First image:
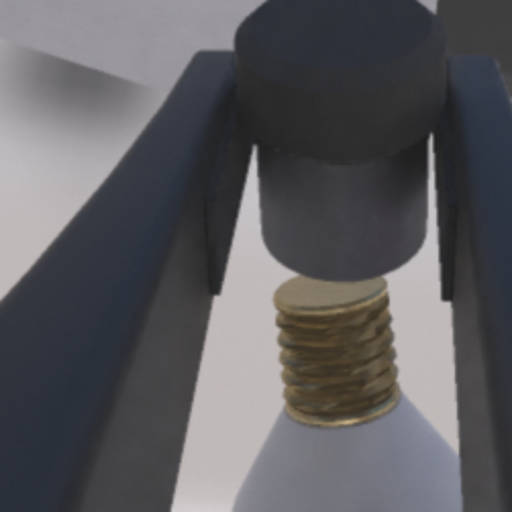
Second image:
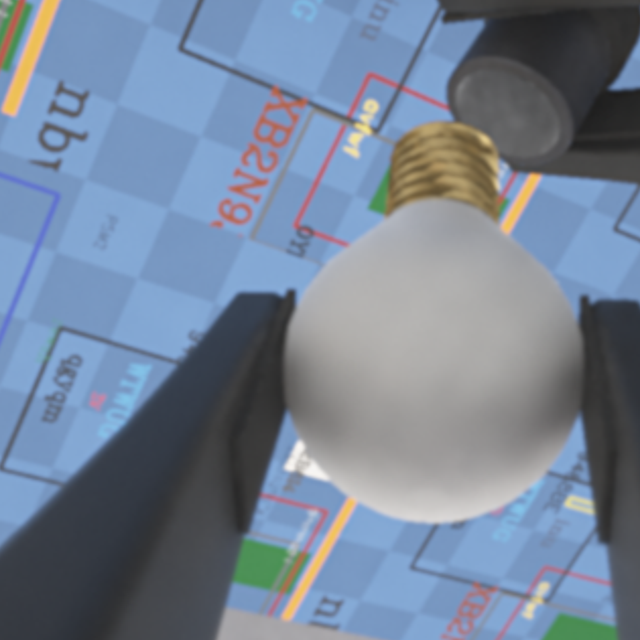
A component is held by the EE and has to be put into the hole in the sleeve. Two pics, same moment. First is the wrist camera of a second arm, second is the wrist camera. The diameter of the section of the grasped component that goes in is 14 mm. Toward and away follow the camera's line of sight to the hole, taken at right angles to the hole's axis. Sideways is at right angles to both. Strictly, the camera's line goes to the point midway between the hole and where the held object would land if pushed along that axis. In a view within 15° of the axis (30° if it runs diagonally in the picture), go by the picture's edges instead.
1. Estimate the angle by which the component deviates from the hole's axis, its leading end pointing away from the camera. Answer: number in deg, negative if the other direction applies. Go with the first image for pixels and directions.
+23
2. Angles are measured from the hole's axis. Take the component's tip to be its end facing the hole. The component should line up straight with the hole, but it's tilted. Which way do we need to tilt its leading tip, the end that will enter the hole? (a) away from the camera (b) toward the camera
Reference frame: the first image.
b
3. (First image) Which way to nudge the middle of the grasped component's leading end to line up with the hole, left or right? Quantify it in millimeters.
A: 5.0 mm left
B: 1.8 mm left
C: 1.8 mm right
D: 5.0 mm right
C
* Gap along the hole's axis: 11.2 mm
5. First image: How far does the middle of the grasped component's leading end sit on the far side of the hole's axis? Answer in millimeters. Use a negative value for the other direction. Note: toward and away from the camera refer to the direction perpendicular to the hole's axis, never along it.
+3.3
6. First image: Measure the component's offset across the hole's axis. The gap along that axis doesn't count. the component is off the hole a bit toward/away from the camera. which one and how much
away, 3.3 mm
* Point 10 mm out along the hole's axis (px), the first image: (345, 298)
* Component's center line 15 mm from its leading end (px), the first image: (343, 408)
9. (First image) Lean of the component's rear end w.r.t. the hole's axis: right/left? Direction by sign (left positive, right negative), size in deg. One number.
-5
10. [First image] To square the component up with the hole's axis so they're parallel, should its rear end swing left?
Yes
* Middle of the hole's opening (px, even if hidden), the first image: (344, 228)
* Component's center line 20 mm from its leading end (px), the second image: (438, 279)
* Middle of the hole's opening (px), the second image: (506, 114)
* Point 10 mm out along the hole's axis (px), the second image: (475, 165)
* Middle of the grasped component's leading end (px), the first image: (329, 286)
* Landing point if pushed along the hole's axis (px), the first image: (327, 209)
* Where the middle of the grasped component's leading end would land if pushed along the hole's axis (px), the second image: (480, 103)
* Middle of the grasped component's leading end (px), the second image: (445, 158)
